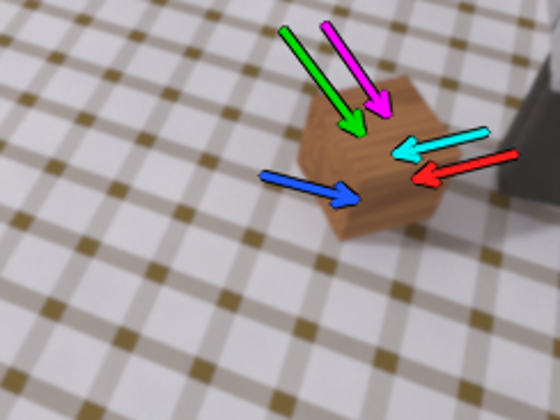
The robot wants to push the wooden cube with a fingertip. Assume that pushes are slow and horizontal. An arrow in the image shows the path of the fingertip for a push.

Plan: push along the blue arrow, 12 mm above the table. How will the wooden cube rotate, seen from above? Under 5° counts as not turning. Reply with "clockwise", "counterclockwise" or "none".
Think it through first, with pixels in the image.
The push goes from (263, 175) to (354, 199).
In the image, it goes mostly right.
The center of mass is at (373, 157). Projected to the push's height, it's at (370, 166).
The push's line passes below the center of mass.
Pushing right, below the center of mass, turns it counterclockwise.
Answer: counterclockwise
